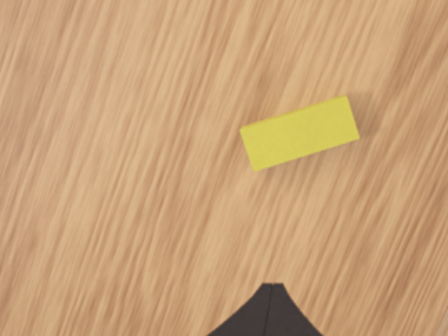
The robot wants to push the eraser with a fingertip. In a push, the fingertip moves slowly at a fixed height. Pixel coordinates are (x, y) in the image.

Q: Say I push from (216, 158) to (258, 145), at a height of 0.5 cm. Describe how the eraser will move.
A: It slides along with almost no turn.
